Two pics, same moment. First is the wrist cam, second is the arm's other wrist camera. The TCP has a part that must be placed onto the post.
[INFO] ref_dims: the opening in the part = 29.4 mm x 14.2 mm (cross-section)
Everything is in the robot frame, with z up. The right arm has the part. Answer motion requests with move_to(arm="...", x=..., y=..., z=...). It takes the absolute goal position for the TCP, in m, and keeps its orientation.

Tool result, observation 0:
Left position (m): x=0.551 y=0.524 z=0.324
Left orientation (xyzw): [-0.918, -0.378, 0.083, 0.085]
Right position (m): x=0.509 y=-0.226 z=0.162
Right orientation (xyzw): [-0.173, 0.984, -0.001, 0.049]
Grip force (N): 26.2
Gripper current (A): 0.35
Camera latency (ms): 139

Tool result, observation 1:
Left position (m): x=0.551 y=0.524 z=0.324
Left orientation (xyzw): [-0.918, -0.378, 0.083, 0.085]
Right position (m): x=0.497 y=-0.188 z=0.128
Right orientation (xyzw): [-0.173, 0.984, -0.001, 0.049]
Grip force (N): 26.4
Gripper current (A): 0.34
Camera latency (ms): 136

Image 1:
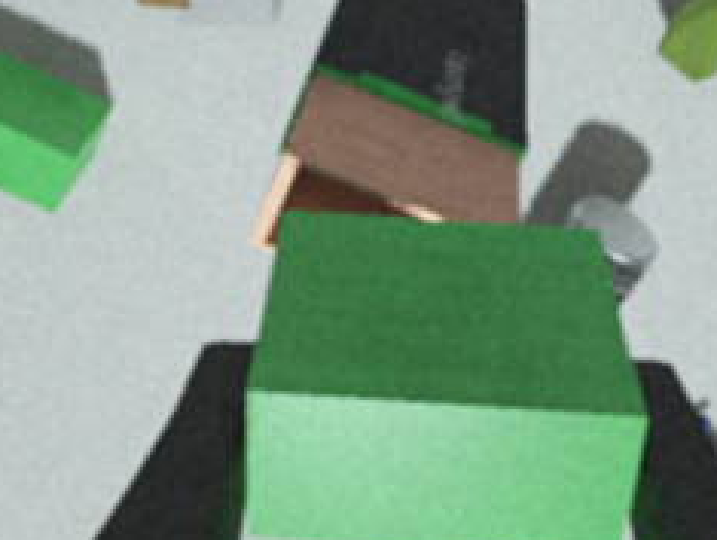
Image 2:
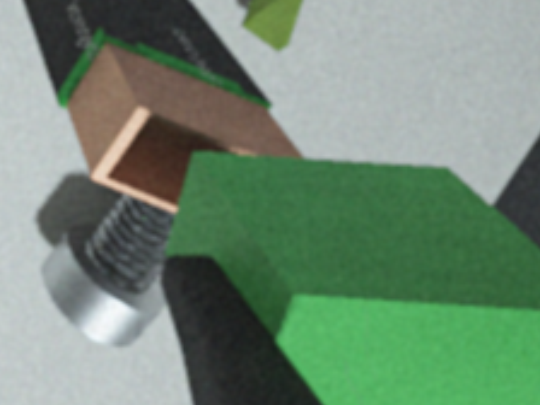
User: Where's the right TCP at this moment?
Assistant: x=0.497 y=-0.188 z=0.128
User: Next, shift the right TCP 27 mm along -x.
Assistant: move_to(arm="right", x=0.470, y=-0.188, z=0.128)
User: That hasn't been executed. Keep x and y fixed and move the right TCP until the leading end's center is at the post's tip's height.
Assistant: move_to(arm="right", x=0.497, y=-0.188, z=0.117)
